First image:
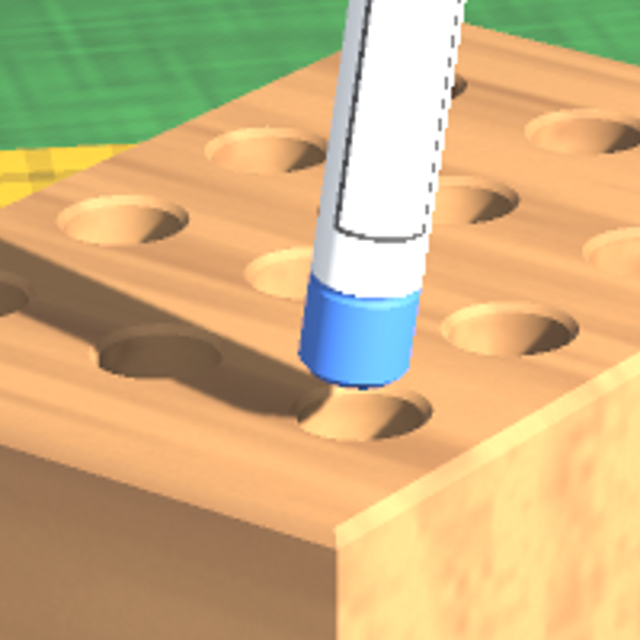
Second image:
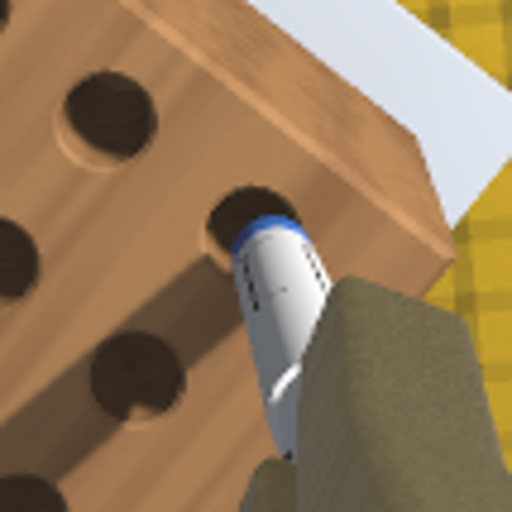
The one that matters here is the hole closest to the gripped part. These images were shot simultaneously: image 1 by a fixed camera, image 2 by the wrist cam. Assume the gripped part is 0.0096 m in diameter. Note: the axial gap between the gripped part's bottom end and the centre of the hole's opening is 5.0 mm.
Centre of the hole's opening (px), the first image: (360, 411)
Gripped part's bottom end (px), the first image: (352, 369)
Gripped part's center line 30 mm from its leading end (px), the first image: (399, 48)
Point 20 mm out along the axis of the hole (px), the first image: (360, 195)
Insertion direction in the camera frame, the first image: [-0.01, 0.95, 0.31]
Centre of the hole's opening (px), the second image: (250, 236)
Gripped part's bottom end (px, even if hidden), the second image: (271, 256)
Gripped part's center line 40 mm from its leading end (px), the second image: (298, 331)
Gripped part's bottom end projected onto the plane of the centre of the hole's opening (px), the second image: (271, 243)
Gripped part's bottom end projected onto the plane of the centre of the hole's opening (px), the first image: (352, 422)

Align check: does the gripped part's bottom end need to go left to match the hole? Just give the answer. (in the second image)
Yes

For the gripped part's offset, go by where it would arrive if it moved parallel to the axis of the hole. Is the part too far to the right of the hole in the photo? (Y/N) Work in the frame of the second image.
Y

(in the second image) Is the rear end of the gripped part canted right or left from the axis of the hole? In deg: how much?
Right, 3 degrees

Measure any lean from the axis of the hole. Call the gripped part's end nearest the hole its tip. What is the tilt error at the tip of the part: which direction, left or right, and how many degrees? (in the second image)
Left, 3°

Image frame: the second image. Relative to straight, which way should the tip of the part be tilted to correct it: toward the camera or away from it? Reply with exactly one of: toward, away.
toward

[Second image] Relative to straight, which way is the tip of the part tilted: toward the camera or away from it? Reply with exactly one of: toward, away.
away
